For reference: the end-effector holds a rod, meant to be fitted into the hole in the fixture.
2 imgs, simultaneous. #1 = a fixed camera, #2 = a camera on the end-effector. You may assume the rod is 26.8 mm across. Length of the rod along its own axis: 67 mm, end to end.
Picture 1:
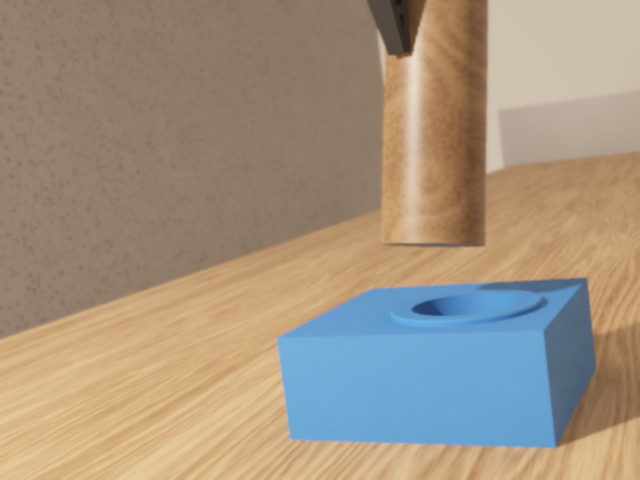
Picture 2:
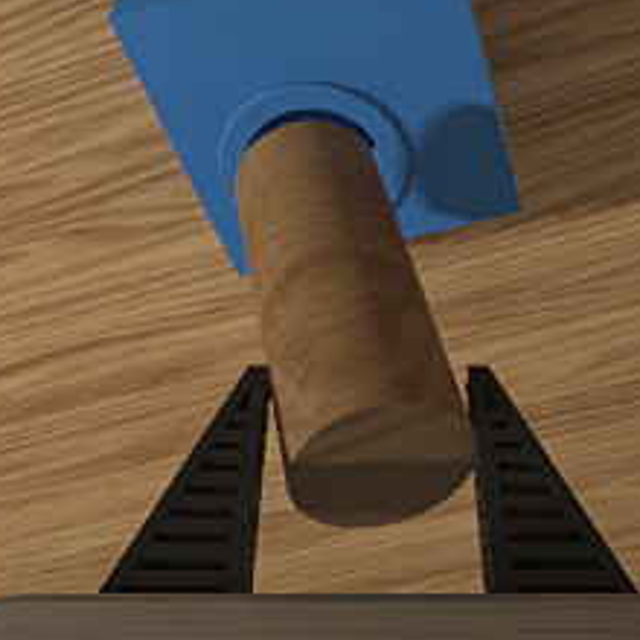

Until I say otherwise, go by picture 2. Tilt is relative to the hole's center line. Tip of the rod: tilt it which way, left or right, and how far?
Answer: 12° to the right

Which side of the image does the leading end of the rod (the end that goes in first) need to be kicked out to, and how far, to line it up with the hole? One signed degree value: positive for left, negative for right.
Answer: -12°

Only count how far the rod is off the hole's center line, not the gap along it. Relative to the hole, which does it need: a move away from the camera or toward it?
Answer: away

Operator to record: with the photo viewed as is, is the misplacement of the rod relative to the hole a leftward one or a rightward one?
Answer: Leftward
